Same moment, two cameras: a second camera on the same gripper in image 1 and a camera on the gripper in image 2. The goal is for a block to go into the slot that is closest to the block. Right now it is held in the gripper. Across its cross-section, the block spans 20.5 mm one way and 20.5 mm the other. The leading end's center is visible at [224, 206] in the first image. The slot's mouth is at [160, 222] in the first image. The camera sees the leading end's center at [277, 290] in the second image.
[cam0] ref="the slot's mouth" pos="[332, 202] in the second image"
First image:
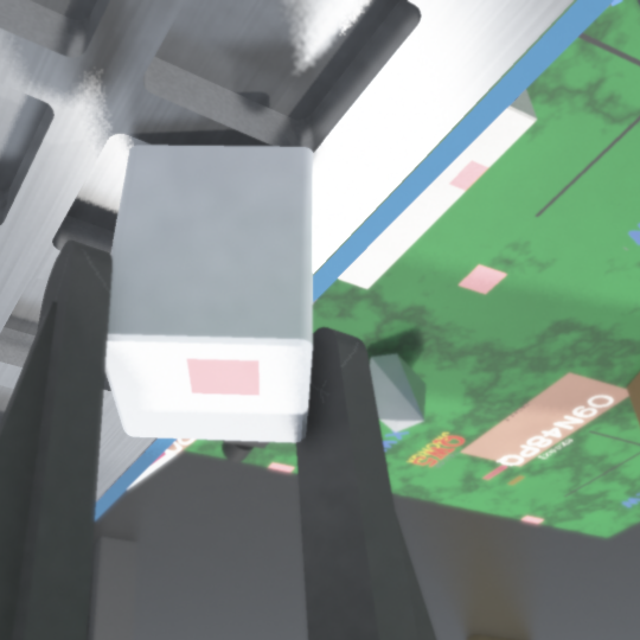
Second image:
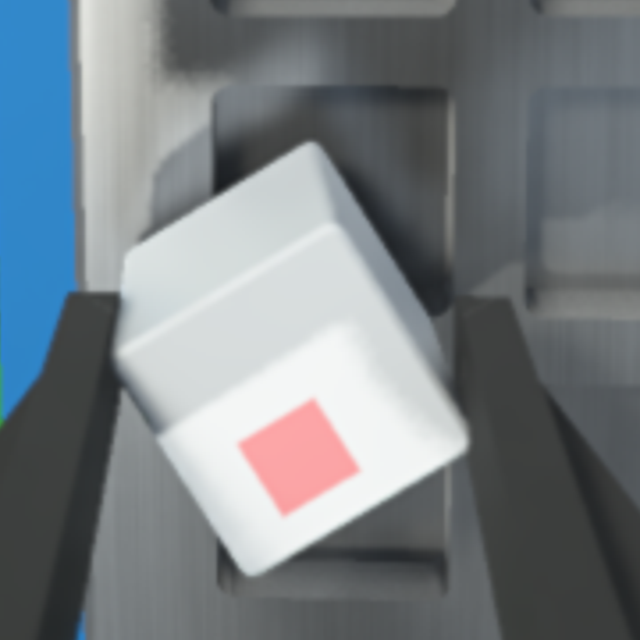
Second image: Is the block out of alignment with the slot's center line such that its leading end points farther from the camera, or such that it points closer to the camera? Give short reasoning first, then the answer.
Leading end at [277, 290]
20 mm back along its center line: [288, 373]
If it were straight, that would be at [277, 393]
The difference has a component of 19.2 px closer to the camera
At about 11.92 px/mm, that's 19.2 / 11.92 = 1.6 mm
Its tail end leans asin(1.6 / 20) = 5° that way, so its leading end points farther from the camera
Final answer: farther

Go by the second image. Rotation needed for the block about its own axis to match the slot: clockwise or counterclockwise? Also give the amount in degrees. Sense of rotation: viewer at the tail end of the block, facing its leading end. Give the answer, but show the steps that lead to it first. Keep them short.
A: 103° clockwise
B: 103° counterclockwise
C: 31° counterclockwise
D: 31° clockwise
Across its leading end, its midline runs from [185, 346] to [370, 234]
Matched to the slot, that would run from [169, 291] to [386, 290]
So it's rolled about 31° counterclockwise
Final answer: D

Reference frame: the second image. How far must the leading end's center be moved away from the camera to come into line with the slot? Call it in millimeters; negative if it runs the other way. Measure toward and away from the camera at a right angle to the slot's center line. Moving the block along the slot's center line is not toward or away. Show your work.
The second image: leading end at [277, 290], slot at [332, 202]
The first image: leading end at [224, 206], slot at [160, 222]
Let g be the gap along the axis, d the offset away from the second image's camera, and s the offset to the right in the second image
s ≈ -5.2 mm
In the second image it looks 7.5 mm out along the axis: 0.35 g + 0.94 d + 0.04 s = 7.5
In the first image it looks -2.2 mm out along the axis: 0.72 g - 0.65 d - 0.26 s = -2.2
Solving: g = 1.8 mm, d = 7.5 mm
Final answer: -7.5

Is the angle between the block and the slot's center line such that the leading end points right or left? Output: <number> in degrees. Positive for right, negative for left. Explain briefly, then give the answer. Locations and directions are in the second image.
Leading end at [277, 290]
20 mm back along its center line: [288, 373]
If it were straight, that would be at [277, 393]
The difference has a component of 11.9 px right
At about 12.71 px/mm, that's 11.9 / 12.71 = 0.9 mm
Its tail end leans asin(0.9 / 20) = 3° that way, so its leading end points left
Final answer: -3

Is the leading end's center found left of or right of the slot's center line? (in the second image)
left

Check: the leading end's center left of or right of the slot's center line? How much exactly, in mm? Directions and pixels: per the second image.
left, 5.2 mm

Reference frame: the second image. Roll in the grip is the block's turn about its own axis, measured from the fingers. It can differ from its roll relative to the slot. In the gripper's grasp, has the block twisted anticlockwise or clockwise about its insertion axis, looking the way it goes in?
Anticlockwise

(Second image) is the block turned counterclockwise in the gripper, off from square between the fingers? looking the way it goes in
yes
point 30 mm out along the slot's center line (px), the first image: [151, 429]
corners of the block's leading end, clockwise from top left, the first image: [133, 145], [309, 147], [303, 260], [153, 257]
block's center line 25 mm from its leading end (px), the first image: [209, 386]
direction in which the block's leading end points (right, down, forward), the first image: [0.06, -0.83, 0.55]
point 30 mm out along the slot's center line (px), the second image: [343, 346]
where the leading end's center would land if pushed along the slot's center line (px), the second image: [277, 282]
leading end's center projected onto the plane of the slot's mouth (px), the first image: [224, 196]

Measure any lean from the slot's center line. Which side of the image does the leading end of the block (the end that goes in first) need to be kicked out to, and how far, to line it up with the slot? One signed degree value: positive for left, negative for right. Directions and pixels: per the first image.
4°

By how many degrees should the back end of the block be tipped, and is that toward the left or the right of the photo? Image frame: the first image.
4°, toward the right.
